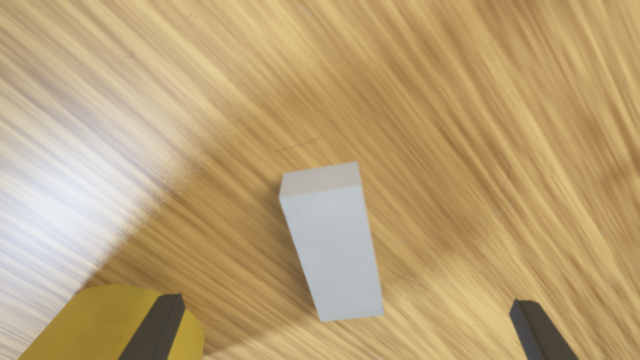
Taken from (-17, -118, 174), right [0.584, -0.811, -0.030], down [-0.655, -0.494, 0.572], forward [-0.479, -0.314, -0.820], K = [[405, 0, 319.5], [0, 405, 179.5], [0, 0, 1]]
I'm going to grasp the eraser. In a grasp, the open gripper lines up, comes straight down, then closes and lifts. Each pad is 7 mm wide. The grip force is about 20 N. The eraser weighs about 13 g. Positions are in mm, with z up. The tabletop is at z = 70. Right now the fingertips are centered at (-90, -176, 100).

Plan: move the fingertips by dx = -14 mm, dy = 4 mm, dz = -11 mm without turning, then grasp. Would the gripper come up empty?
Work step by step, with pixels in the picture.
Open fingertips: (166, 288) and (455, 293)
Their height above the table: 19 mm
Way in: clear.
Between the pads: nothing. They close 6 mm short of it.
Answer: Yes.

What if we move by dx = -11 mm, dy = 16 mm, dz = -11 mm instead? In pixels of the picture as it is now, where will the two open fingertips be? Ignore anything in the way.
(132, 266) and (433, 271)

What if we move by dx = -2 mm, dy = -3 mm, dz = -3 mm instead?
(193, 297) and (508, 303)

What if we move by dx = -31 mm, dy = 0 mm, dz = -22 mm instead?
(165, 296) and (419, 300)
